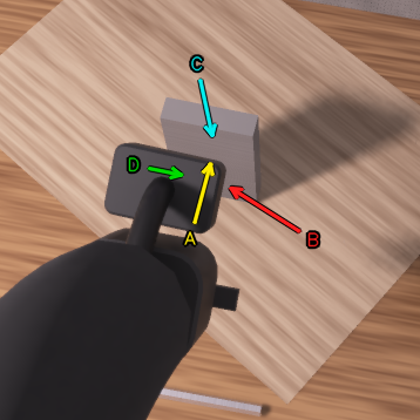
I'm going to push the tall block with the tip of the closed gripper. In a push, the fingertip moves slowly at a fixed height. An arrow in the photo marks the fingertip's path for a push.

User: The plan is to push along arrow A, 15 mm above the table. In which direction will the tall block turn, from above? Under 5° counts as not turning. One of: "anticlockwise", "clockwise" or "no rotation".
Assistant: clockwise

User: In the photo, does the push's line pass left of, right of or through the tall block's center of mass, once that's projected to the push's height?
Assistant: Left of it

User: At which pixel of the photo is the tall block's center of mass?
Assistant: (214, 154)

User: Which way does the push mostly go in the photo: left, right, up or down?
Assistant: up

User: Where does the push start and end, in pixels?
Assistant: From (194, 222) to (210, 164)
